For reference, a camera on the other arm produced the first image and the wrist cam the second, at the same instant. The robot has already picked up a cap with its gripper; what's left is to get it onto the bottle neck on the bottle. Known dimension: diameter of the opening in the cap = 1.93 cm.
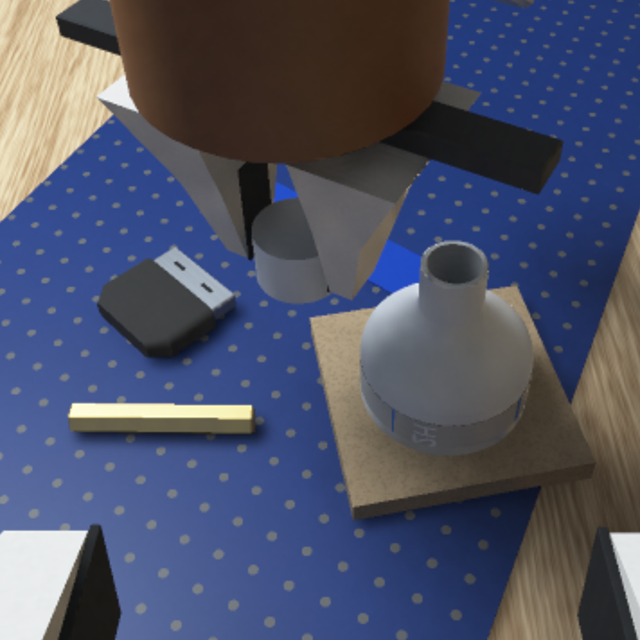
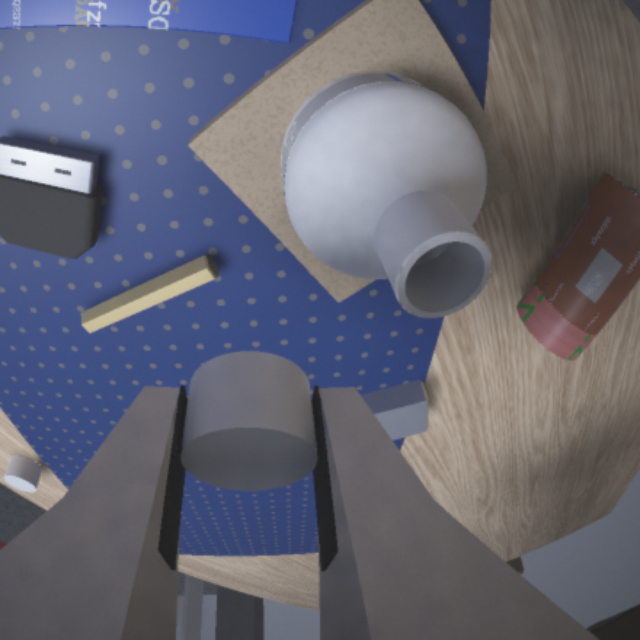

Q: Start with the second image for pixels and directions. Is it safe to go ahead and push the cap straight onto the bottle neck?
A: Not yet. Move the cap 38.1 mm right and 13.4 mm closer to the camera. Then push it straight on.
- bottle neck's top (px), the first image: (454, 263)
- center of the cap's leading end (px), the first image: (300, 272)
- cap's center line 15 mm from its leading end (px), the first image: (297, 229)
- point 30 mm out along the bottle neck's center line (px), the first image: (463, 175)
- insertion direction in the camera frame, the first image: [0.01, 0.72, 0.70]
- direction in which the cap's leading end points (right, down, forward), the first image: [0.01, 0.72, 0.70]
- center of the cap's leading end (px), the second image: (249, 390)
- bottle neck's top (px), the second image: (445, 279)
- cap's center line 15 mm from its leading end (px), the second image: (249, 460)
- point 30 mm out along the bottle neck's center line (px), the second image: (521, 429)
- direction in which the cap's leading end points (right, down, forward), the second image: [0.01, -0.57, 0.82]
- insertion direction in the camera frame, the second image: [0.01, -0.57, 0.82]
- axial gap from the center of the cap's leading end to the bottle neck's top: 2.6 mm
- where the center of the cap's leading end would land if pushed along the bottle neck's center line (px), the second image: (249, 379)
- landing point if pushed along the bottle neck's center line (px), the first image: (300, 279)
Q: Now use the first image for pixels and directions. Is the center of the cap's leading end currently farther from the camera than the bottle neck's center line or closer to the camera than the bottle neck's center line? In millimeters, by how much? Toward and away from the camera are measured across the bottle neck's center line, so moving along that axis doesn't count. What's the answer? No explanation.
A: closer, 6.5 mm
